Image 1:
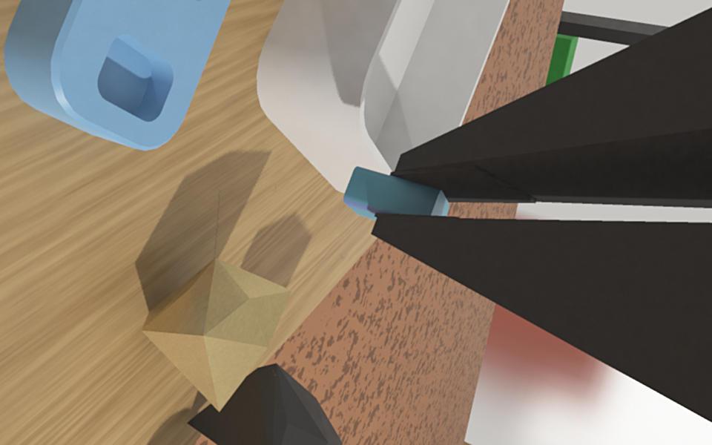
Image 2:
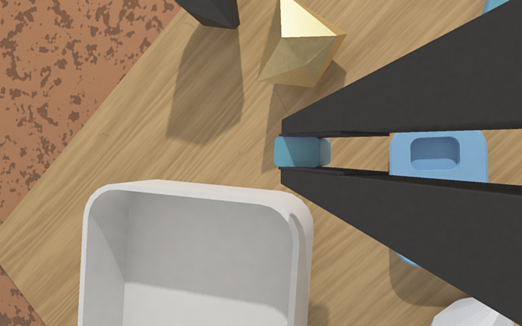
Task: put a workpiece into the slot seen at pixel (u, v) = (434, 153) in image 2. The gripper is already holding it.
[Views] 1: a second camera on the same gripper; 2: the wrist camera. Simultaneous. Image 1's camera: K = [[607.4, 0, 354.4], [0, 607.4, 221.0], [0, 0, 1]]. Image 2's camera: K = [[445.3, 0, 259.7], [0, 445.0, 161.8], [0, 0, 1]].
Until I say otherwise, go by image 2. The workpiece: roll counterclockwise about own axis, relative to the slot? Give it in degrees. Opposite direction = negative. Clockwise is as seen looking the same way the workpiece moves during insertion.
-3

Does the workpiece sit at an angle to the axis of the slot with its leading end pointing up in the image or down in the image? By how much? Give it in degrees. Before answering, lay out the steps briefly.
Leading end at (310, 151)
20 mm back along its center line: (297, 151)
If it were straight, that would be at (299, 151)
The difference has a component of 0.4 px down in the image
At about 3.18 px/mm, that's 0.4 / 3.18 = 0.1 mm
Its tail end leans asin(0.1 / 20) = 0° that way
Answer: 0 deg

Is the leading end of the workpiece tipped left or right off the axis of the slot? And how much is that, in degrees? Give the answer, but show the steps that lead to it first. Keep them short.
Leading end at (310, 151)
20 mm back along its center line: (297, 151)
If it were straight, that would be at (299, 151)
The difference has a component of 1.8 px left
At about 3.13 px/mm, that's 1.8 / 3.13 = 0.6 mm
Its tail end leans asin(0.6 / 20) = 2° that way, so its leading end points right
Answer: 2 deg right

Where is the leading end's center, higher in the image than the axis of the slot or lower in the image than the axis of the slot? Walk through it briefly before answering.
Leading end at (310, 151), slot at (434, 153)
Gap along the axis ≈ 34.4 mm
Pushed straight in, it lands at (323, 152)
Its miss has a component of 1.6 px up in the image
Scale that way ≈ 2.39 px/mm
Offset = 1.6 / 2.39 = 0.7 mm
Answer: higher
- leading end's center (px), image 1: (357, 191)
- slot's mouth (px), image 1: (138, 80)
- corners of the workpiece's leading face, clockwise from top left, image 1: (355, 163), (372, 182), (359, 216), (341, 200)
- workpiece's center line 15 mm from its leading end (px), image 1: (413, 208)
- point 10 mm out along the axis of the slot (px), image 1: (175, 90)
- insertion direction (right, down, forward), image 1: [-0.88, -0.29, 0.39]
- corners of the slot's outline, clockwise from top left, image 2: (409, 138), (459, 135), (460, 169), (411, 171)
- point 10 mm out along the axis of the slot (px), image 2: (437, 153)
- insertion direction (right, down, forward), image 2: [0.28, -0.02, 0.96]
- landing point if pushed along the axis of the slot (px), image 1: (245, 157)
